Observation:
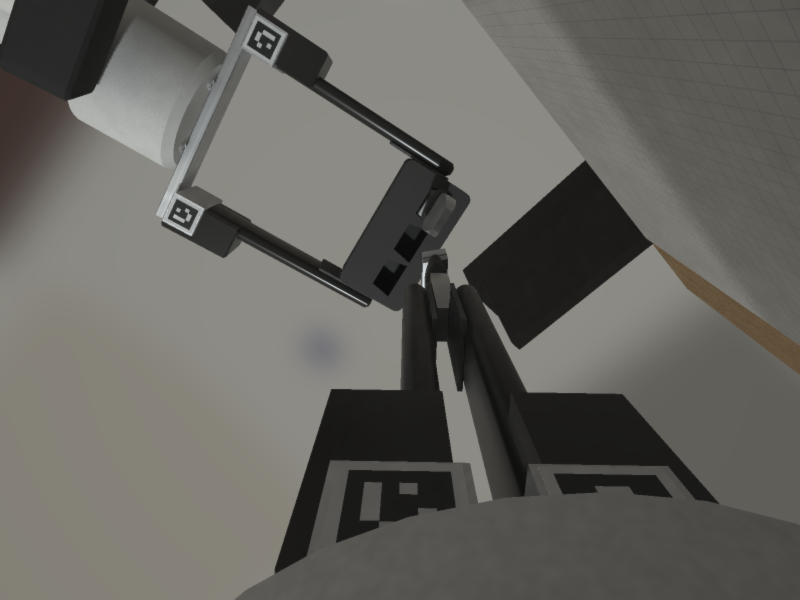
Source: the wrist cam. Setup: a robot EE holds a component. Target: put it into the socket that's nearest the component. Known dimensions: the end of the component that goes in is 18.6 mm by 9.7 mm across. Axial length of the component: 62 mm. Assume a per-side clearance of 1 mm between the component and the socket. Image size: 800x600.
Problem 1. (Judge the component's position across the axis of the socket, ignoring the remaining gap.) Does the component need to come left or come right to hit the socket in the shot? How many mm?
Left, 7 mm

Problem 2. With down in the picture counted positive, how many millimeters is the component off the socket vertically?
-1 mm

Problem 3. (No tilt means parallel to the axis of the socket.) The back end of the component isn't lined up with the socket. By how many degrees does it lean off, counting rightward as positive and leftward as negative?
-2.6°

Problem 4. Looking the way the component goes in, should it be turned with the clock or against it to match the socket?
With it

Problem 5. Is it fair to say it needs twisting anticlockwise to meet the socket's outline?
No

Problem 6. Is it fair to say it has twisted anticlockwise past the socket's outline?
Yes
